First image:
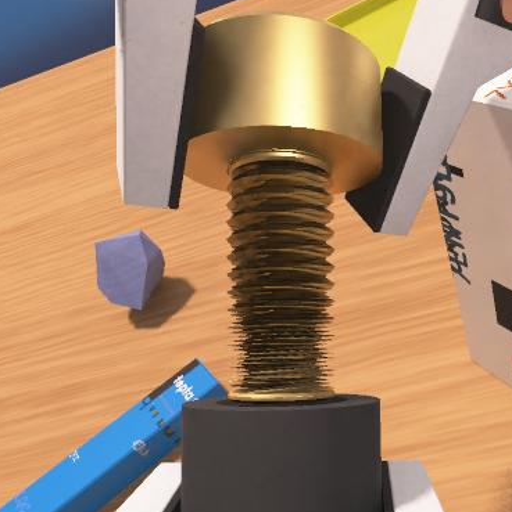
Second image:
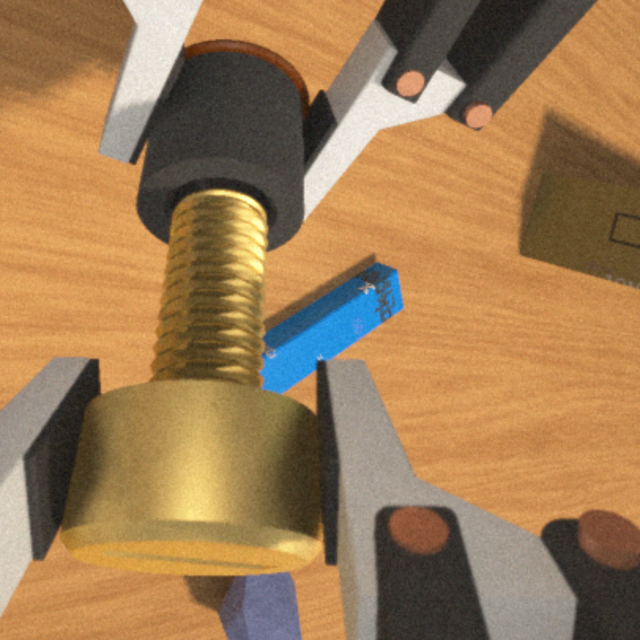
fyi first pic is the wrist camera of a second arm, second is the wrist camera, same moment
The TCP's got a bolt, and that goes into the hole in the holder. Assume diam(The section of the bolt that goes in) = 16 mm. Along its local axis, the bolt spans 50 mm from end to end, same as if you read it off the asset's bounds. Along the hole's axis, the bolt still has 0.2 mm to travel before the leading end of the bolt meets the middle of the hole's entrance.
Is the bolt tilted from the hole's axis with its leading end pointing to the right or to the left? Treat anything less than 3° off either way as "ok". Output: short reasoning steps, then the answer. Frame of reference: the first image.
Leading end at (282, 399)
30 mm back along its center line: (281, 196)
If it were straight, that would be at (280, 196)
The difference has a component of 0.2 px to the right
At about 6.77 px/mm, that's 0.2 / 6.77 = 0.0 mm
Its tail end leans asin(0.0 / 30) = 0° that way
Answer: ok
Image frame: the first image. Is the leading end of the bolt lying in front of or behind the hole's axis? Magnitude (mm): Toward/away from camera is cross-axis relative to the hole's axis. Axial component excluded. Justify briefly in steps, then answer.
The first image: leading end at (282, 399), hole at (283, 400)
The second image: leading end at (220, 215), hole at (220, 213)
Let g be the gap along the axis, d the offset away from the first image's camera, and s the offset to the right in the first image
s ≈ -0.1 mm
In the first image it looks 0.2 mm out along the axis: 1.0 g + 0.08 d = 0.2
In the second image it looks 0.3 mm out along the axis: 0.81 g + 0.58 d - 0.14 s = 0.3
Solving: g = 0.2 mm, d = 0.2 mm
Answer: 0.2 mm behind
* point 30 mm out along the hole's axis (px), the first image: (281, 197)
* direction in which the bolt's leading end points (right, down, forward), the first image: [0.02, 1.00, -0.07]
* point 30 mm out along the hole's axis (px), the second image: (206, 390)
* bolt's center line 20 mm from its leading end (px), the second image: (211, 325)
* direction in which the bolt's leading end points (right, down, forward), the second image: [0.02, -0.79, 0.62]
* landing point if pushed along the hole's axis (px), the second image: (220, 214)
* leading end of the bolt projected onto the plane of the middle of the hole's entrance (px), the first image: (282, 400)
